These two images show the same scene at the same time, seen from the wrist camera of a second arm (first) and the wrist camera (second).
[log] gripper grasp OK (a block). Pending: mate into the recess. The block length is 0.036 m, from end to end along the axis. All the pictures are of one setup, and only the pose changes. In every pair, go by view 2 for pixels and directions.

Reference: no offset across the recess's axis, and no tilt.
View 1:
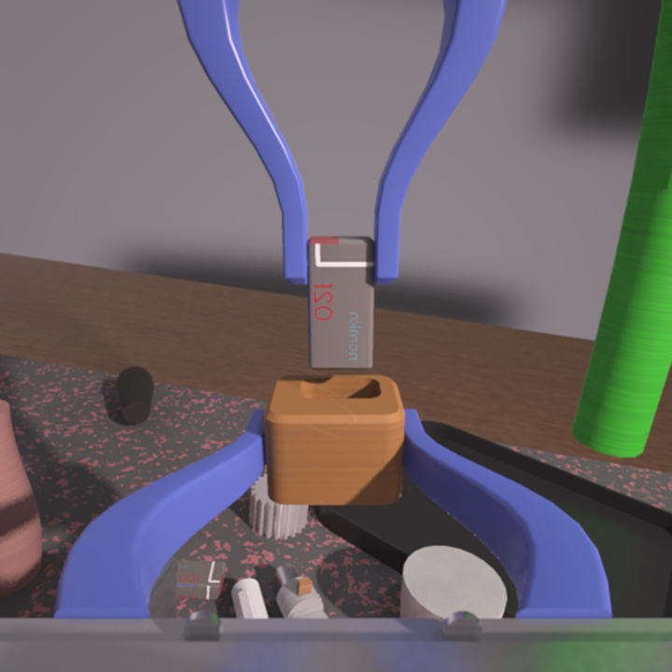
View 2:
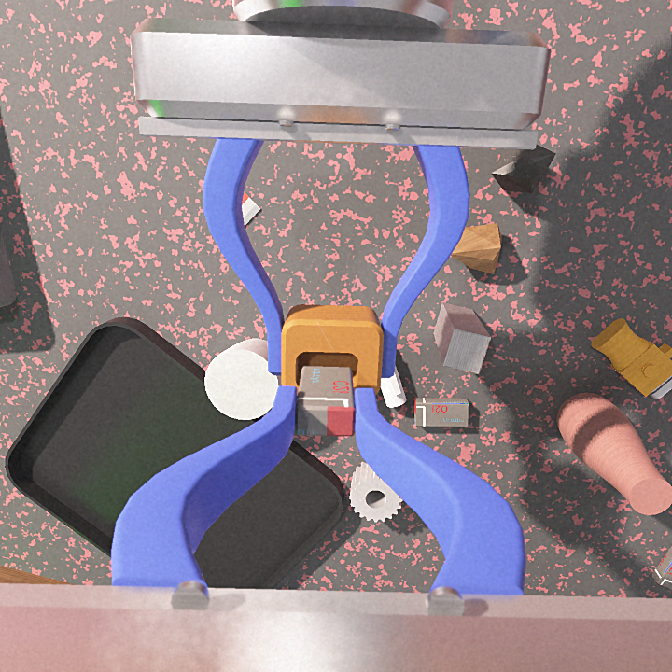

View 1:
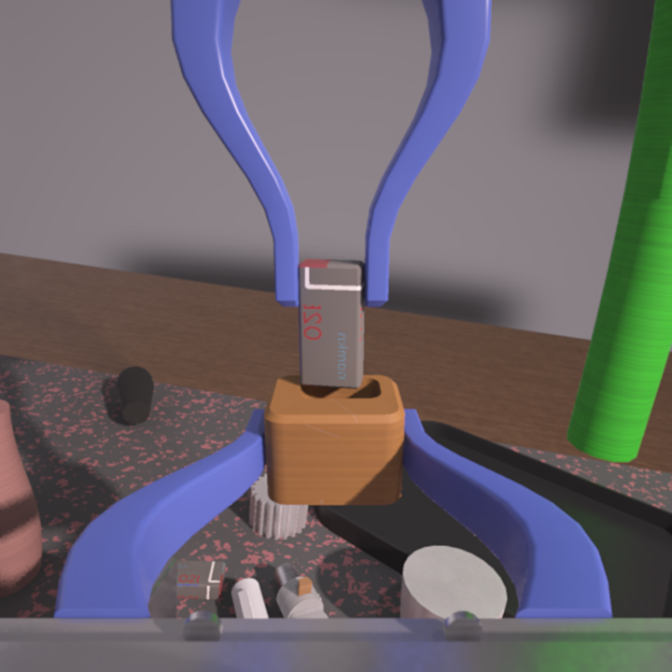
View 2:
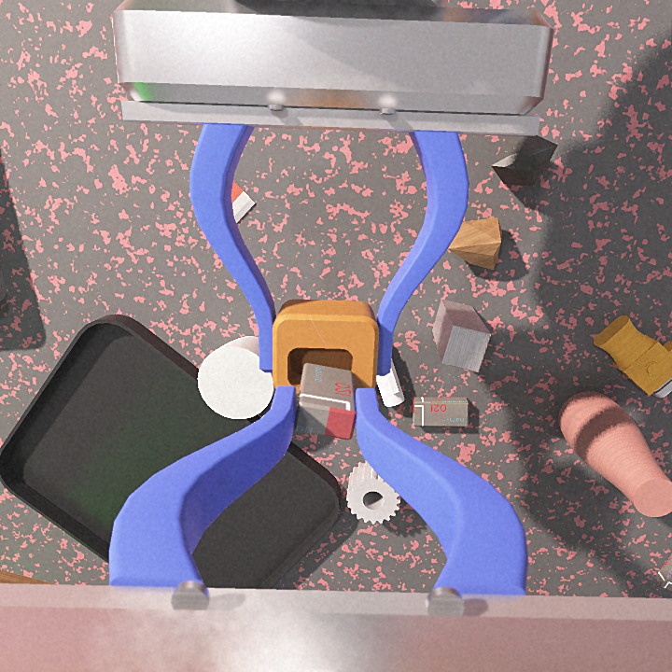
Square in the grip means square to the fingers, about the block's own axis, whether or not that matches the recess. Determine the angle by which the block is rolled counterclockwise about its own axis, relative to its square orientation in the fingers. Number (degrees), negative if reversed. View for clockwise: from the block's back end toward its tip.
-9
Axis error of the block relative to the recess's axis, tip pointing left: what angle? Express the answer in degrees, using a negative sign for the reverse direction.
0
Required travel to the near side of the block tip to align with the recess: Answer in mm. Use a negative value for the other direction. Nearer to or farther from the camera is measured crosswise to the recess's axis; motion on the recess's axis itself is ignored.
3.6
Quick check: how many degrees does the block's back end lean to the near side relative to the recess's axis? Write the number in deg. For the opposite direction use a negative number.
0
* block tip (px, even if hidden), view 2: (326,378)
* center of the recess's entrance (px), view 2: (320,368)
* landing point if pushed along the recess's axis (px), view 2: (326,378)
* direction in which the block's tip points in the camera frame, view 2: [0.00, -0.28, 0.96]
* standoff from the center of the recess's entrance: 0.1 mm

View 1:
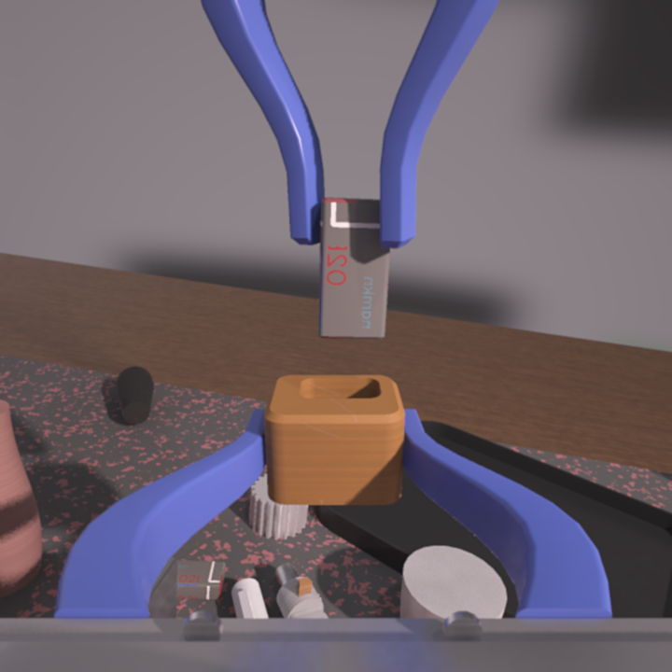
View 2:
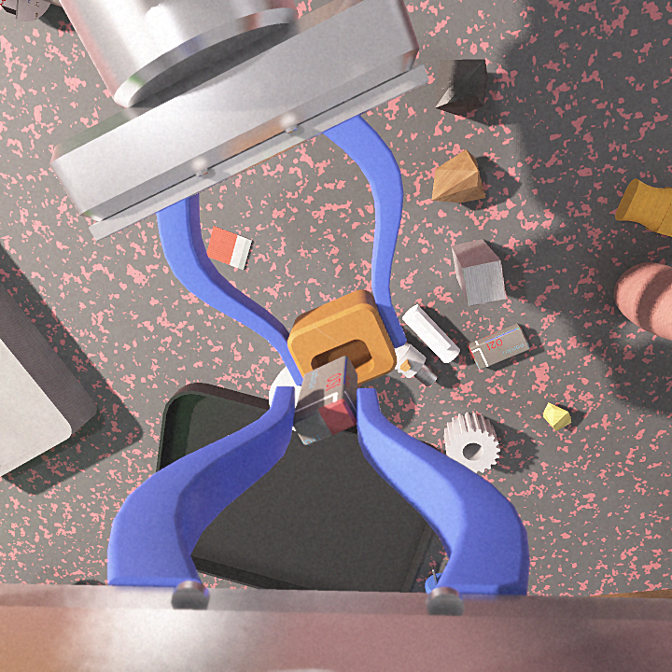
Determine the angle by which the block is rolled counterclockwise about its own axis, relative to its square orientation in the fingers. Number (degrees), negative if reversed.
29
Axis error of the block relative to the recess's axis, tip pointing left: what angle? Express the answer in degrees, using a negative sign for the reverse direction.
-1
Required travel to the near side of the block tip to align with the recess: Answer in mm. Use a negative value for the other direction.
-2.2
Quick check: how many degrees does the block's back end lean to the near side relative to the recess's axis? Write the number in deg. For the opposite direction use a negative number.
-2
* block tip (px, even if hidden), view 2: (331,374)
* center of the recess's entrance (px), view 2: (342,364)
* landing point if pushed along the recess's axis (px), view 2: (332,358)
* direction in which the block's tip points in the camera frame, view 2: [0.05, -0.33, 0.94]
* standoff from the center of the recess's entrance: 17.1 mm

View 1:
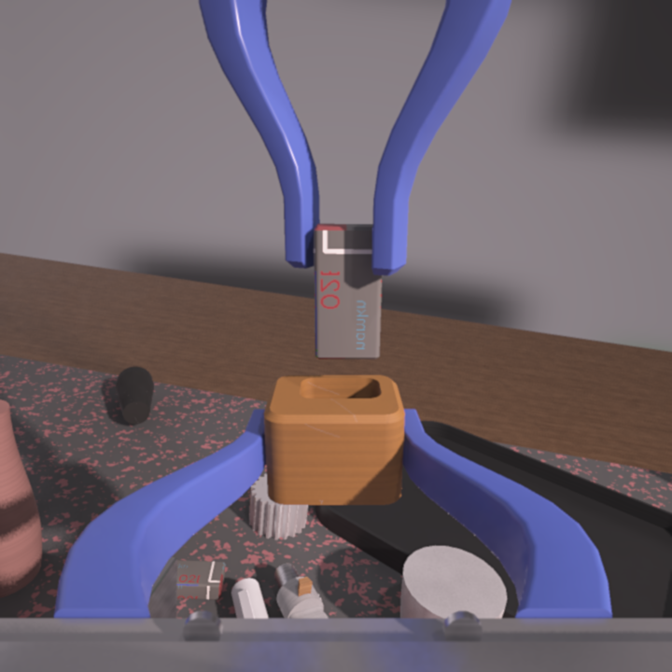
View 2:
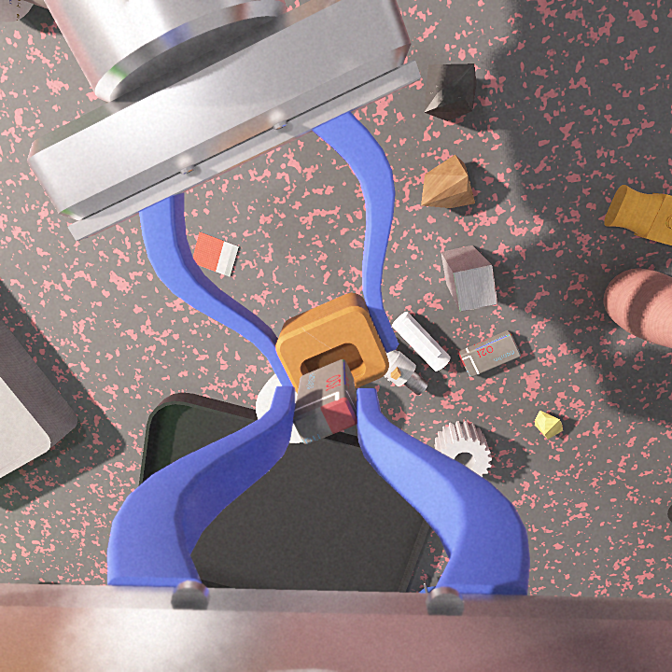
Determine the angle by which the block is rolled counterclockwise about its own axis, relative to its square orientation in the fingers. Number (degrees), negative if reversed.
26
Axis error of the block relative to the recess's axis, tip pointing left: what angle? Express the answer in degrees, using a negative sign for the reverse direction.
0
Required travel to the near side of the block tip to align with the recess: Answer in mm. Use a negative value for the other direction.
-0.2
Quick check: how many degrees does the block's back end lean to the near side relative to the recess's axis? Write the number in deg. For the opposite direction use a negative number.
0
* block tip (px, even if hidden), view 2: (327,378)
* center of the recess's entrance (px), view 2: (332,368)
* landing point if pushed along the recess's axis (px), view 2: (327,368)
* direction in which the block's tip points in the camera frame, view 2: [0.00, -0.28, 0.96]
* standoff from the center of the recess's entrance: 10.4 mm
